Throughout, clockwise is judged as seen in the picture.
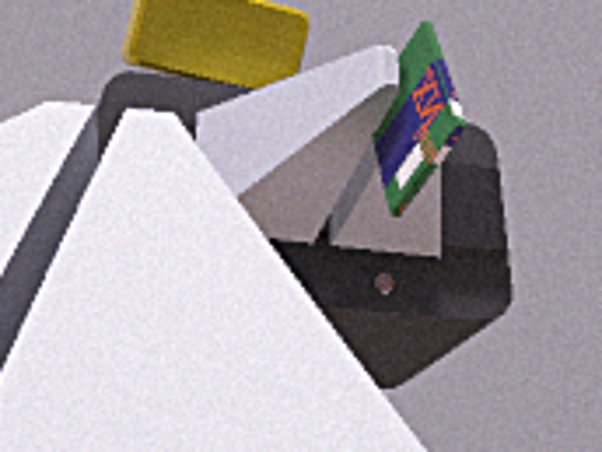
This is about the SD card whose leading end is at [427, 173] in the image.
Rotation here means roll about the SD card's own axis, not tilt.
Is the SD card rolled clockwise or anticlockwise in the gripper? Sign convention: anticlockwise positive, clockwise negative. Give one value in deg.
-10
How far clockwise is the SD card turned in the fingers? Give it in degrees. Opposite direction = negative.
10
